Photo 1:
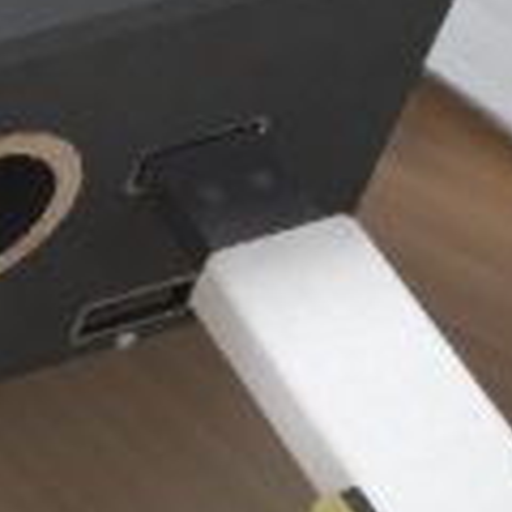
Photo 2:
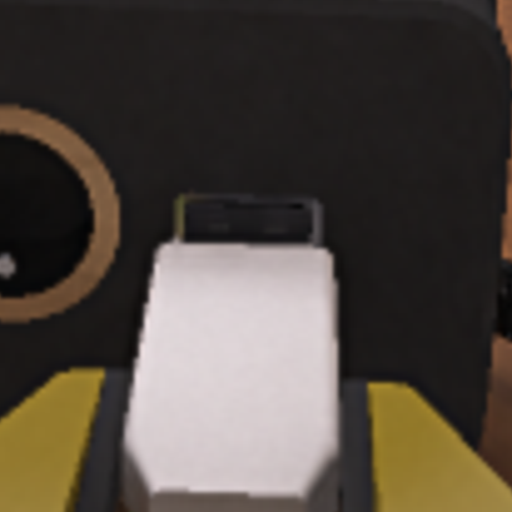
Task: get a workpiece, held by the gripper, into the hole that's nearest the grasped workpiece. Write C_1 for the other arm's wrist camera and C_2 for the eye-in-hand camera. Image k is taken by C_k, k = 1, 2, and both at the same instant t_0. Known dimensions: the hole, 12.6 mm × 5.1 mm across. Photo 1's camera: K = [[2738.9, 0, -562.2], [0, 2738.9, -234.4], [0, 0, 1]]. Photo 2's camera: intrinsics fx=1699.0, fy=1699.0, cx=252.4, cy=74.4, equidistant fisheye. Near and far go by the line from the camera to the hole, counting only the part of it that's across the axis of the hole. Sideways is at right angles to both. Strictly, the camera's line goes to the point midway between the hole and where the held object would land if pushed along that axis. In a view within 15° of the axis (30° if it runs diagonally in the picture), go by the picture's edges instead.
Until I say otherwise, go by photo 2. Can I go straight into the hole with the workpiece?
Yes. It's lined up and straight, so slide it straight in.
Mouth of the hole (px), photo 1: (196, 155)
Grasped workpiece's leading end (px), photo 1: (197, 155)
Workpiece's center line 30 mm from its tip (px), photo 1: (384, 419)
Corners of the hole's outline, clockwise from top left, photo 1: (144, 154), (260, 122), (246, 156), (131, 188)
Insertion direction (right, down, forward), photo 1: [-0.35, -0.66, 0.67]
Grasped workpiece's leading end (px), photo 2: (248, 225)
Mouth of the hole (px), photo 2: (248, 226)
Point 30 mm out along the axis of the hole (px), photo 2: (235, 373)
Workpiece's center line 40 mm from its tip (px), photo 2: (233, 436)
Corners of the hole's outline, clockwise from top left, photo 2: (184, 200), (313, 205), (311, 252), (183, 247)
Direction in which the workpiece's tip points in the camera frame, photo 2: [0.03, -0.32, 0.95]
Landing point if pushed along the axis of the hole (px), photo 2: (248, 225)
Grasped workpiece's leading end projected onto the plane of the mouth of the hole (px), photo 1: (196, 154)
